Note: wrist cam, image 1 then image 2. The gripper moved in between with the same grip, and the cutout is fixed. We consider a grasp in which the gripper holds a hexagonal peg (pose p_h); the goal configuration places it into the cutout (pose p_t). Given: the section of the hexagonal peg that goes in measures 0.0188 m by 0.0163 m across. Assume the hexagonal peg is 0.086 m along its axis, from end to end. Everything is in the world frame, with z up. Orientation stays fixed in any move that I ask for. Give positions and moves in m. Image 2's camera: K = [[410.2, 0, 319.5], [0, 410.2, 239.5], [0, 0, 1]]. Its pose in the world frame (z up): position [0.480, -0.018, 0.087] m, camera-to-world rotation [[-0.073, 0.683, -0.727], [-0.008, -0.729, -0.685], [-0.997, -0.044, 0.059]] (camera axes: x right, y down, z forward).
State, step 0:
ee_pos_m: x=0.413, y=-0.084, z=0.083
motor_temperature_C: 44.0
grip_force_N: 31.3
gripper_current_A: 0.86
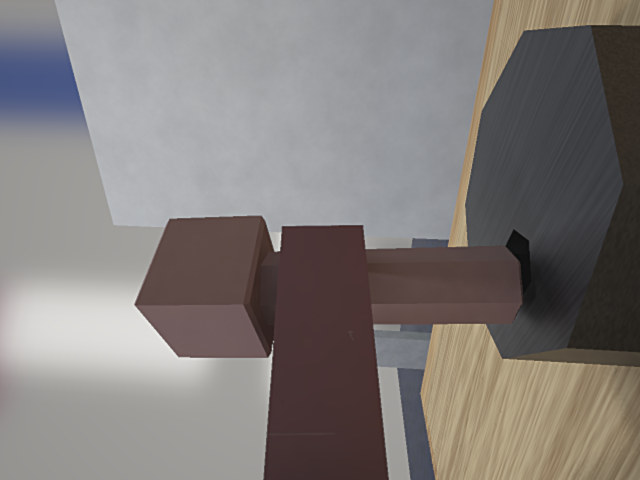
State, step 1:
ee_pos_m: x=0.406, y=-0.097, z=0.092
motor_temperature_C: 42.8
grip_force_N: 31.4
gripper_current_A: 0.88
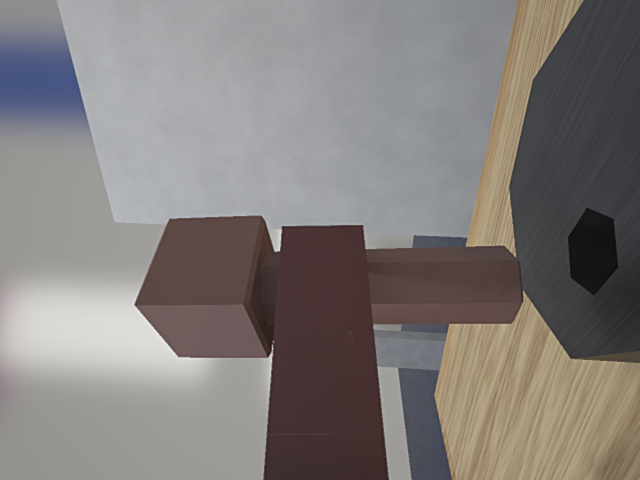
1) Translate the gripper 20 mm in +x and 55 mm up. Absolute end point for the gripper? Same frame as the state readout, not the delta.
x=0.426, y=-0.097, z=0.147
